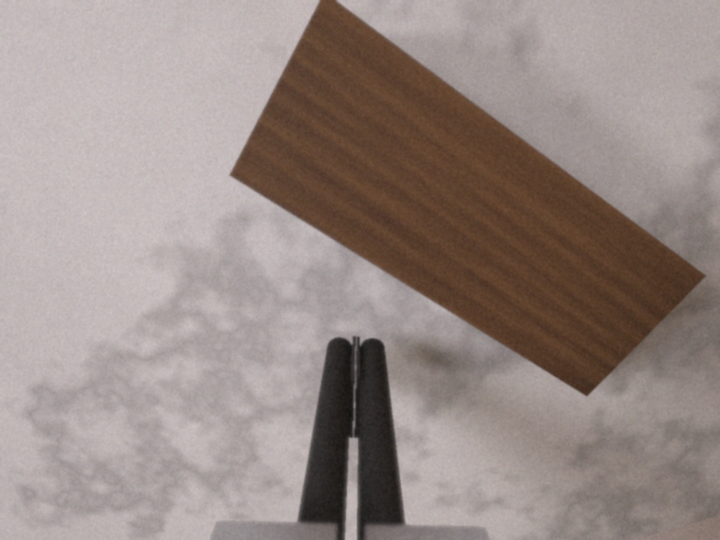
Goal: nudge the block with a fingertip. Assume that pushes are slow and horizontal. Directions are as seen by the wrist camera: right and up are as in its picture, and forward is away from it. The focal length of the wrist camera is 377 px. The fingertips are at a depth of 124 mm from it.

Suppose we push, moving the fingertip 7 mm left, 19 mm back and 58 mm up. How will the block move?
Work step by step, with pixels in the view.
The push goes from (355, 364) to (329, 171).
In the view, it goes mostly up.
The center of mass is at (461, 216). Projected to the push's height, it's at (465, 219).
The push's line passes left of the center of mass.
Pushing up, left of the center of mass, turns it clockwise.
Answer: It slides, and turns clockwise by about 20° (seen from above).

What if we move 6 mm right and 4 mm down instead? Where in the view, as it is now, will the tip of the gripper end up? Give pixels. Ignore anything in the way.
(374, 374)

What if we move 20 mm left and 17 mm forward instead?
(301, 352)
